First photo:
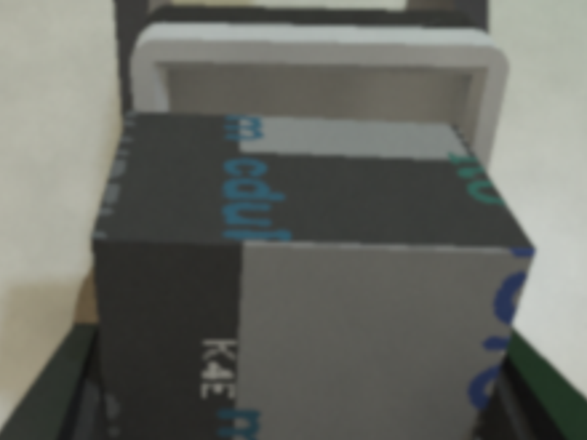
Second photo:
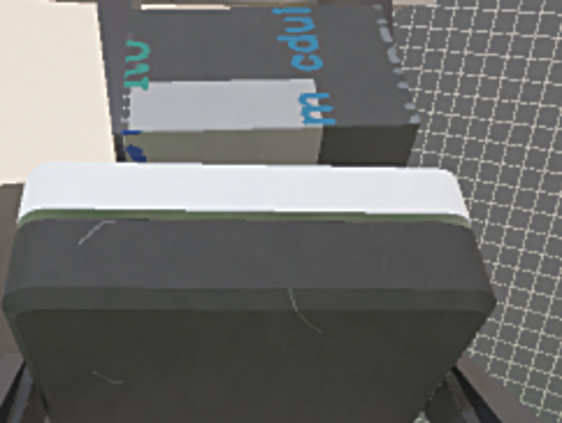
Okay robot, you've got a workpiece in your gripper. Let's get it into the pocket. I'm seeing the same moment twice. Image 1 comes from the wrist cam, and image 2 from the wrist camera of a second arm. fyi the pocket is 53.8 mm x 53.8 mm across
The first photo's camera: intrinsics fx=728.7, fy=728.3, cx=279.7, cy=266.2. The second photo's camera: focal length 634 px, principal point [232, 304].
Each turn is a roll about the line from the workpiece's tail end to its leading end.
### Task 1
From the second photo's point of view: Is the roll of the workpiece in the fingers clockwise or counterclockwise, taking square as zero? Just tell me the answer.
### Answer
counterclockwise

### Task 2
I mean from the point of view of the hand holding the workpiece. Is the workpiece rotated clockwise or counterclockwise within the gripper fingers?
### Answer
clockwise

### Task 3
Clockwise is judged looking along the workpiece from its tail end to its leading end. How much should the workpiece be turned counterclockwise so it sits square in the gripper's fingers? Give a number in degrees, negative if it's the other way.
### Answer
2
